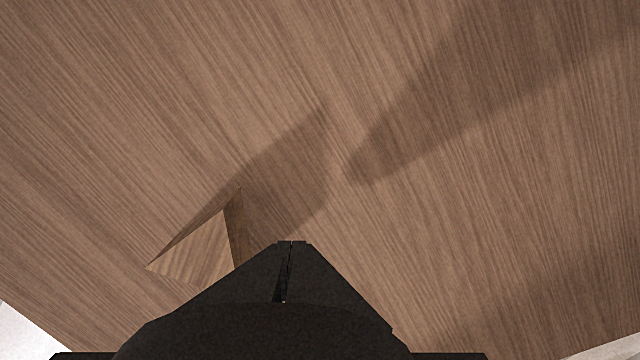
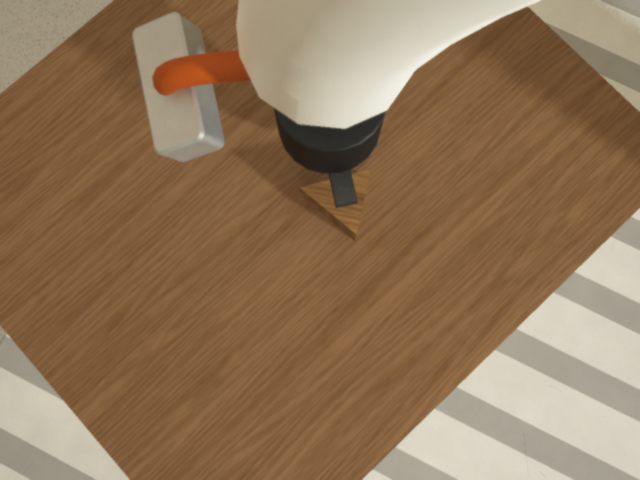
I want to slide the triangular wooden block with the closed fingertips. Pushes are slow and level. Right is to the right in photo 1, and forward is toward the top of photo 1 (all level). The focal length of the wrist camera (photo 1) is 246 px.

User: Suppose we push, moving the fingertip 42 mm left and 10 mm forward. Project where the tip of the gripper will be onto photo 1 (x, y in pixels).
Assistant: (194, 232)

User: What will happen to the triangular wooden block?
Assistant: It slides, and turns counterclockwise by about 35° (seen from above).
